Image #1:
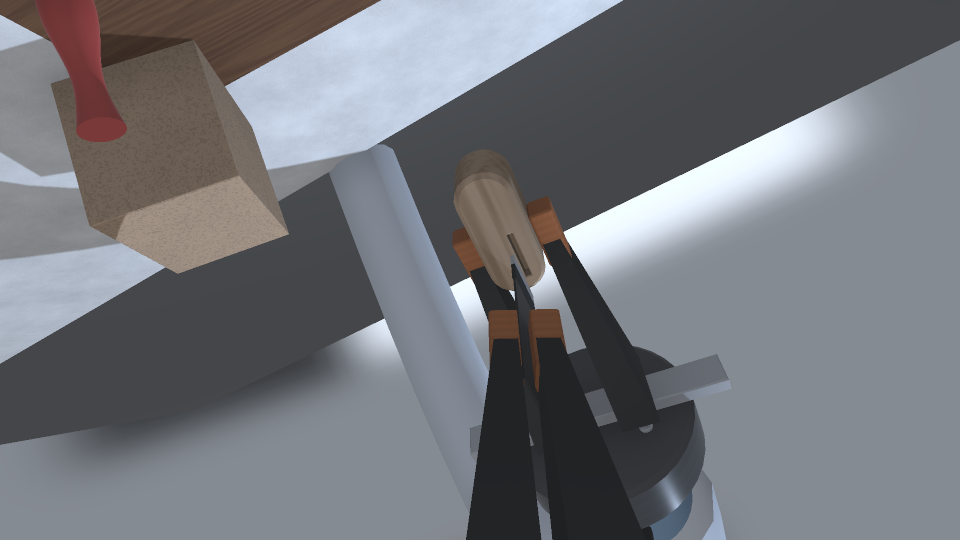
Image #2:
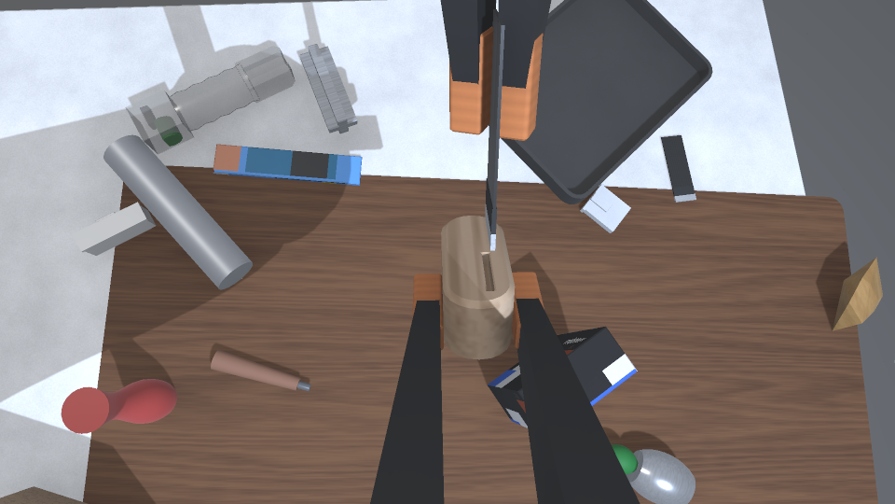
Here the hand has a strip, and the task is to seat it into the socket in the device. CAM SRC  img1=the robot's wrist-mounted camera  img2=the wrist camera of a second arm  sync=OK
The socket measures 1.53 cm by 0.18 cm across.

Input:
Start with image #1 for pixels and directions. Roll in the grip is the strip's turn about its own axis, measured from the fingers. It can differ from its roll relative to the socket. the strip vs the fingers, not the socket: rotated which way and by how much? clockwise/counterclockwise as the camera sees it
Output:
counterclockwise, 22°
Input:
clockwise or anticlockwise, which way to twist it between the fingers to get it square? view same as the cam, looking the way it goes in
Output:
clockwise
